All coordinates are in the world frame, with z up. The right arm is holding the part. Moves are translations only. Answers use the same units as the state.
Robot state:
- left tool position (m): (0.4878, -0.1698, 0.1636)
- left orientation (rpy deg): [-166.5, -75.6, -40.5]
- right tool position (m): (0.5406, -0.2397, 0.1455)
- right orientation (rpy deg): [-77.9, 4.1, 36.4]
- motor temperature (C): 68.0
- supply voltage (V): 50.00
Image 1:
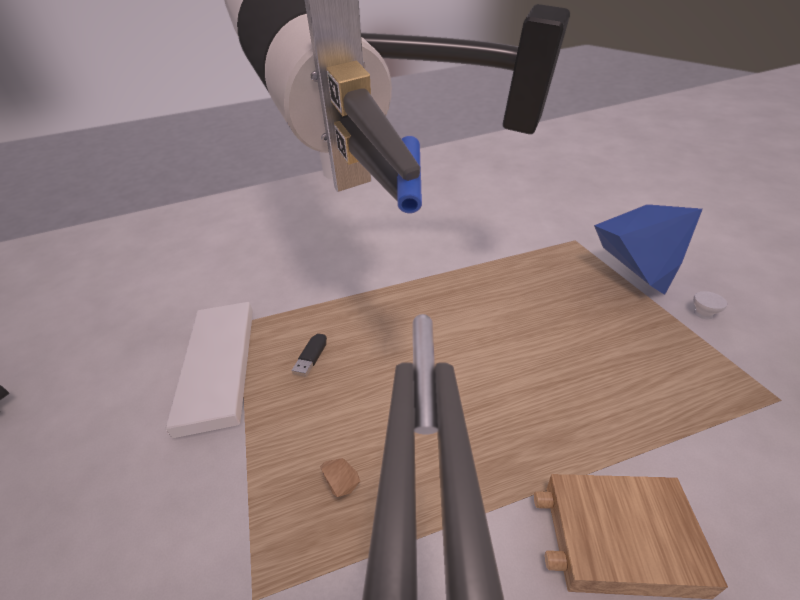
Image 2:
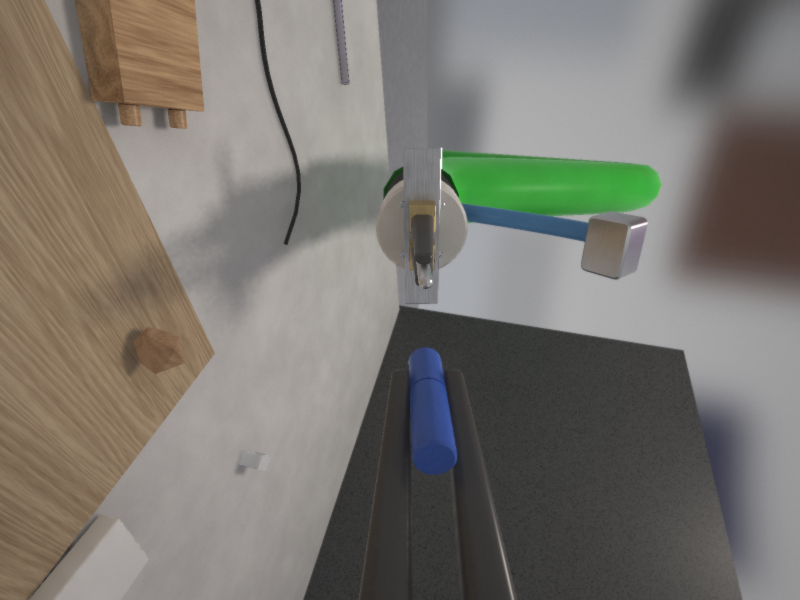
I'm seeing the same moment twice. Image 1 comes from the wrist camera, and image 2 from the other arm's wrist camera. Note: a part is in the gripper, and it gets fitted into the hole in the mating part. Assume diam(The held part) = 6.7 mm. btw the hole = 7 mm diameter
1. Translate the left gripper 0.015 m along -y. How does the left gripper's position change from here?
(0.0000, -0.0150, 0.0000)
